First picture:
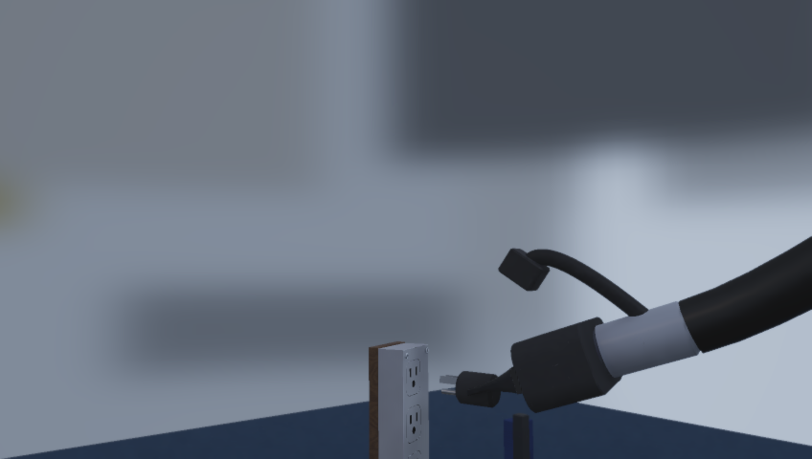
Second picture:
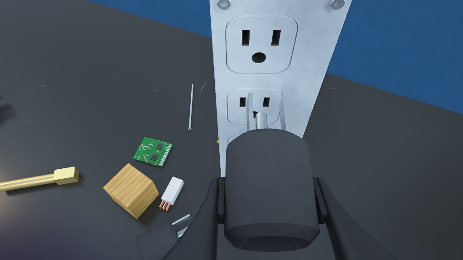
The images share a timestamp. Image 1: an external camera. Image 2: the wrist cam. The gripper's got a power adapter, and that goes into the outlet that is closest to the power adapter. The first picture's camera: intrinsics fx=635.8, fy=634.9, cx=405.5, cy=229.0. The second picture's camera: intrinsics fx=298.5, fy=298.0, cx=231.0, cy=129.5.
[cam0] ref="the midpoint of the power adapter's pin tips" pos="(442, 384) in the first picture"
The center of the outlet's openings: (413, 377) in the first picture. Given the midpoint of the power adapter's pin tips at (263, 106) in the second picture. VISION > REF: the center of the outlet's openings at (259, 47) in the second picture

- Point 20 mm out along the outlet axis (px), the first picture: (433, 378)
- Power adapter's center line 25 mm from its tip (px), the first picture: (468, 387)
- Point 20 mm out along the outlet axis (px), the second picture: (262, 81)
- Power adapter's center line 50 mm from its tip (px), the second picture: (270, 238)
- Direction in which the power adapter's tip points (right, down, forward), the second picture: [0.01, -0.85, 0.53]
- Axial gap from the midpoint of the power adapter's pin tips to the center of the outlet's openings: 29.2 mm
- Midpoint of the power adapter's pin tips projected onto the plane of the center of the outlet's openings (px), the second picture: (259, 55)
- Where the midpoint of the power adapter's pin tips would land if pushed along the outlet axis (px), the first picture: (413, 382)
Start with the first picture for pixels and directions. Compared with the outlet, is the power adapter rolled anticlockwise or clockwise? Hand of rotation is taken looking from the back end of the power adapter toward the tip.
Clockwise
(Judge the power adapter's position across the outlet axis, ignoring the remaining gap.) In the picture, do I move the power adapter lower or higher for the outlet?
Move it higher in the picture.
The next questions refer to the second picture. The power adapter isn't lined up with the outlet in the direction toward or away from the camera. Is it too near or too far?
Too far
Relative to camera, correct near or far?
Near
